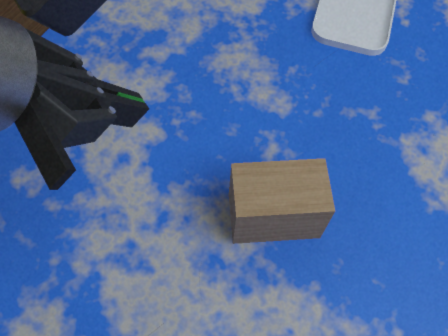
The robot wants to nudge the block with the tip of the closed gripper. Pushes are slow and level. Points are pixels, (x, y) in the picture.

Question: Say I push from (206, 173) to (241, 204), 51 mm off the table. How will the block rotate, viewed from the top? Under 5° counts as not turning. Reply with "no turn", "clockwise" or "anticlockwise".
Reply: anticlockwise
